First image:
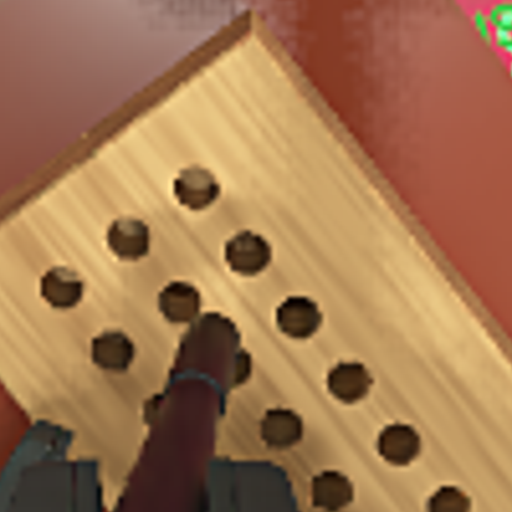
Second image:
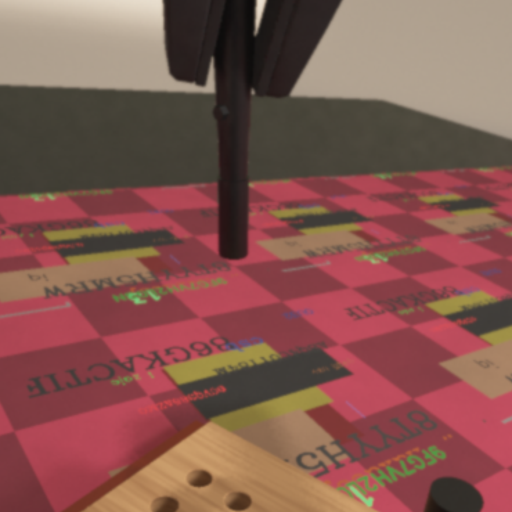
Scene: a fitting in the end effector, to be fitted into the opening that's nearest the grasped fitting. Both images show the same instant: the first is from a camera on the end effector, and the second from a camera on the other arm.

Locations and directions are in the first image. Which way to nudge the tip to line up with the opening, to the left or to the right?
Left
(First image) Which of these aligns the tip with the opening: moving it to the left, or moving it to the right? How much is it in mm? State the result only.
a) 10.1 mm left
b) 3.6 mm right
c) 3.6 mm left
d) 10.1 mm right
c
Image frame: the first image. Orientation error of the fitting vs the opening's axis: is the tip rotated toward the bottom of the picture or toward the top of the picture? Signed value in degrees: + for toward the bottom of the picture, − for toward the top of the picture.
-1.2
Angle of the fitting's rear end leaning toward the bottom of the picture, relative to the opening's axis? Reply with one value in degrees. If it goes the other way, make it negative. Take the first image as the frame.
1.2
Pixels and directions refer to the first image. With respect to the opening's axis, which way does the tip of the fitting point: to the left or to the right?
Right
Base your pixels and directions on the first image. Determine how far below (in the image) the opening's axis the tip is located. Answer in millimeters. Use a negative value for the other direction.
0.2
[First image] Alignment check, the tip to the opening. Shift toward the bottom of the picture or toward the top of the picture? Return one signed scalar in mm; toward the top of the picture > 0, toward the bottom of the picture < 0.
0.2
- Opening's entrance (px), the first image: (195, 188)
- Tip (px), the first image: (212, 338)
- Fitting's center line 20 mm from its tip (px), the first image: (184, 432)
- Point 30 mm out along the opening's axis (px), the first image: (185, 255)
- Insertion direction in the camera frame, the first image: [0.07, -0.16, 0.99]
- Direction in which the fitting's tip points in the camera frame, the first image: [0.15, -0.17, 0.97]
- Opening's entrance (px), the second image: (199, 477)
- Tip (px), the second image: (233, 254)
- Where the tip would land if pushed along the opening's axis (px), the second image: (214, 476)
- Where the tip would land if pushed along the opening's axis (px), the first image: (222, 190)
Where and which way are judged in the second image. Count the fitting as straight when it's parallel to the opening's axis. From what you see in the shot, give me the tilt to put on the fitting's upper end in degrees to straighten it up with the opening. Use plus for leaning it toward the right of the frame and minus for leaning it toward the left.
4.4°
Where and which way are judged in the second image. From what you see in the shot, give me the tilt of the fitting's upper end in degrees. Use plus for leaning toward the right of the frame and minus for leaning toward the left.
-4.4°
